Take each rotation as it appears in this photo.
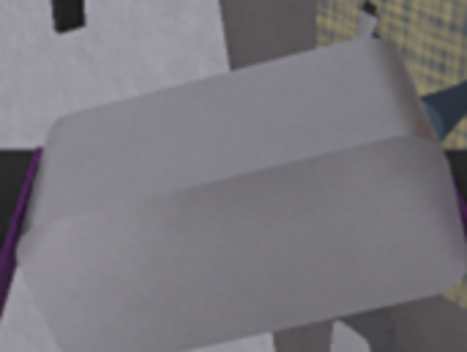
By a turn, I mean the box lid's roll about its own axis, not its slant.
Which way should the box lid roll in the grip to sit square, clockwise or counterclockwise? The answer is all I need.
clockwise
